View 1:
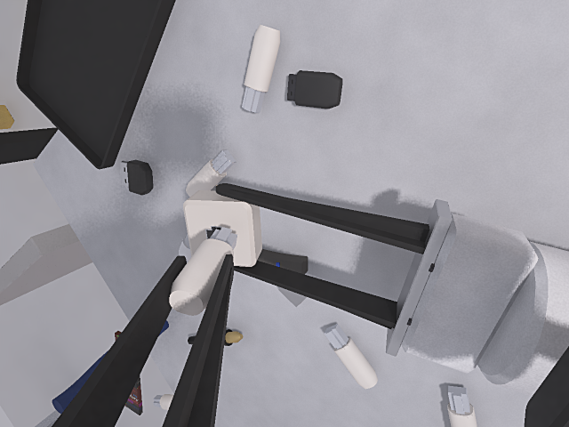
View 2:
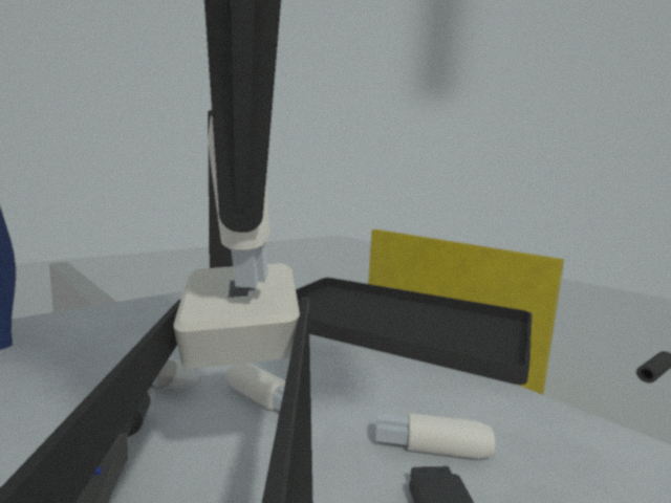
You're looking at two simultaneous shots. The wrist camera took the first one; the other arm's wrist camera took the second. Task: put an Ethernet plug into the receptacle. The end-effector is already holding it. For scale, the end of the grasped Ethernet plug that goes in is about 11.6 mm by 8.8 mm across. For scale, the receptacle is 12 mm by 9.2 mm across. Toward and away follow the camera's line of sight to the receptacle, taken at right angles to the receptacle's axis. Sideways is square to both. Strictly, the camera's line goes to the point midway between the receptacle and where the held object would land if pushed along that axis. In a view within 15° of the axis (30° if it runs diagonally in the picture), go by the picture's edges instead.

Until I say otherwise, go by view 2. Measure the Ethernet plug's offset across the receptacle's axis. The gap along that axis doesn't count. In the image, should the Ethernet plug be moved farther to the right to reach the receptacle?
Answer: No
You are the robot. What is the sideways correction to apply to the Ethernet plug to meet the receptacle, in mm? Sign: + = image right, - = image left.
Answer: -4.2 mm
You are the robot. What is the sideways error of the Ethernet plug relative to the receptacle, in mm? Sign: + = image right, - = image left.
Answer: +4.2 mm
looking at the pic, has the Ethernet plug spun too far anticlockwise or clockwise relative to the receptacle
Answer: clockwise
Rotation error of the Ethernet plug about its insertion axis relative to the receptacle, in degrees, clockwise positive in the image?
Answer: +14
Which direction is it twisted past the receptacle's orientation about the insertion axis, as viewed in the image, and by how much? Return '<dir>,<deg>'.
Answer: clockwise,14
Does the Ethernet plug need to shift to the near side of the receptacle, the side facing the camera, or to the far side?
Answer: far
